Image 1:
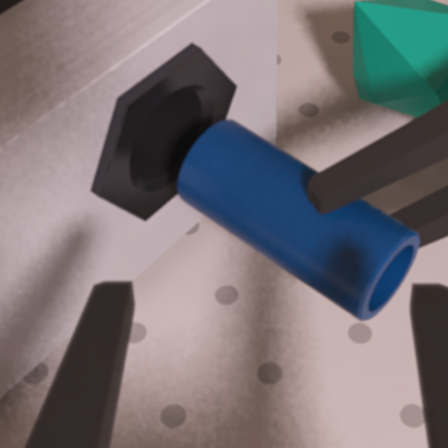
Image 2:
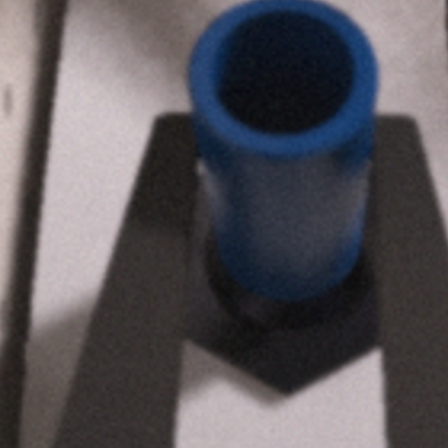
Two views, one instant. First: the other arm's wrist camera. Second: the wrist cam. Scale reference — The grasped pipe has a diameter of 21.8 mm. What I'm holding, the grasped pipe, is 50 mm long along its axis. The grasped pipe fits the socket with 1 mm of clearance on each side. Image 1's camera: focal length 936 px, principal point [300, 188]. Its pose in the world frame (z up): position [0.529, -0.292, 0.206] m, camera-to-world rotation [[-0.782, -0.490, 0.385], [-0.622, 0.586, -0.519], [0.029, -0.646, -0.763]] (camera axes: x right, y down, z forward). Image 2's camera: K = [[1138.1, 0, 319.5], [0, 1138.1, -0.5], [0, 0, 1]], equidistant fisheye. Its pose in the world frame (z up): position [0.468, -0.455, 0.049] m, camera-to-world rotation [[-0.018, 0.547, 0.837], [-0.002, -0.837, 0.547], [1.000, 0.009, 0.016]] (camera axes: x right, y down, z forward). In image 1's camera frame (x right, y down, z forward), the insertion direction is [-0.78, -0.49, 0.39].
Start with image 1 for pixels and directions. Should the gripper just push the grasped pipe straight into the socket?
Yes. It's lined up and straight, so slide it straight in.
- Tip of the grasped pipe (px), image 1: [210, 161]
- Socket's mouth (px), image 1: [173, 139]
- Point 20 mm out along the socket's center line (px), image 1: [238, 181]
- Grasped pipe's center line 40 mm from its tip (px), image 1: [353, 254]
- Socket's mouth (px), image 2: [290, 255]
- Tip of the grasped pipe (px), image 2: [288, 232]
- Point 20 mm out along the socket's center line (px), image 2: [289, 207]
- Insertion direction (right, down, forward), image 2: [-0.02, 0.55, 0.84]
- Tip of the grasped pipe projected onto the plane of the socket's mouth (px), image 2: [289, 258]
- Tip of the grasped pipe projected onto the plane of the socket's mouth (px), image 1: [174, 138]
